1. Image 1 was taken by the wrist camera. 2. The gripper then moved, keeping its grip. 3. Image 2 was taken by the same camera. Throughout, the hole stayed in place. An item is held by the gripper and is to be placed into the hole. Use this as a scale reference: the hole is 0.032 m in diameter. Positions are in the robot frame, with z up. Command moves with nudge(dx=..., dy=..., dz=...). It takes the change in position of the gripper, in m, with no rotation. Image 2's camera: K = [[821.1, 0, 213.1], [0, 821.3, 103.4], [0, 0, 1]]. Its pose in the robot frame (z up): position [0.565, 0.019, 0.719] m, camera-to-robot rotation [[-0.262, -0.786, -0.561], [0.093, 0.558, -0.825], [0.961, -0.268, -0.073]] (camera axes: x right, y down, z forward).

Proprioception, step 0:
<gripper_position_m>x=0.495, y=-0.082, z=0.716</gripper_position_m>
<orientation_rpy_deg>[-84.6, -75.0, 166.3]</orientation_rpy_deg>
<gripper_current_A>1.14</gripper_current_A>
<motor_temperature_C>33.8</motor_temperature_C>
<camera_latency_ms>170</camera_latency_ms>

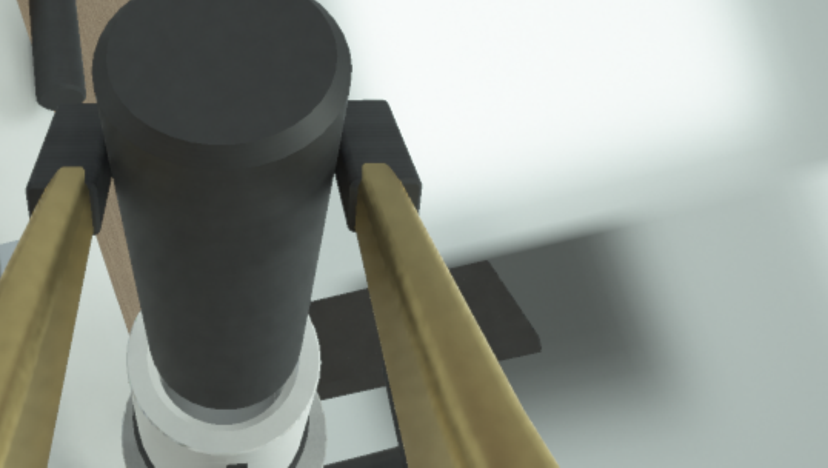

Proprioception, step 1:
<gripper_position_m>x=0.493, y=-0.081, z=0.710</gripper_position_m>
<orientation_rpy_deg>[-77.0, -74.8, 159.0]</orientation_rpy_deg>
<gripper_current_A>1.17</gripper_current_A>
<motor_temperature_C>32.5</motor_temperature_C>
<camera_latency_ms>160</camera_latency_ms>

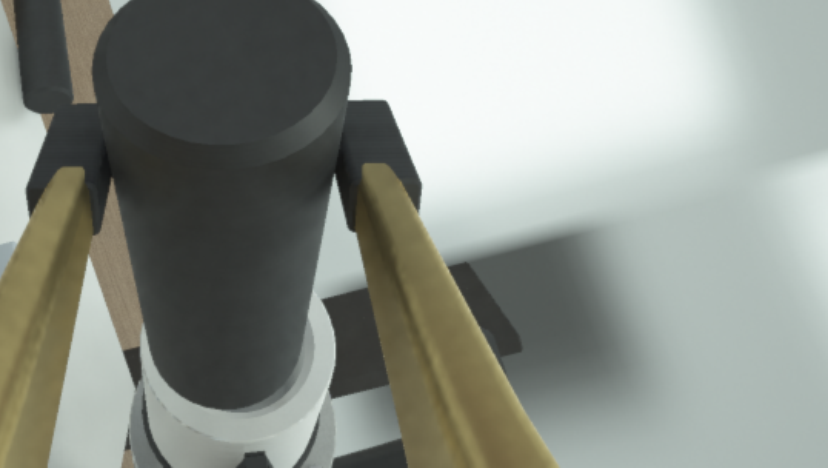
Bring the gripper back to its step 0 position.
nudge(dx=0.002, dy=-0.001, dz=0.006)

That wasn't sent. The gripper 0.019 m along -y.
nudge(dx=0.000, dy=-0.019, dz=0.000)

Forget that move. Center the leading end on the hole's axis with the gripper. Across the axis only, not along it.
nudge(dx=0.001, dy=-0.007, dz=0.005)
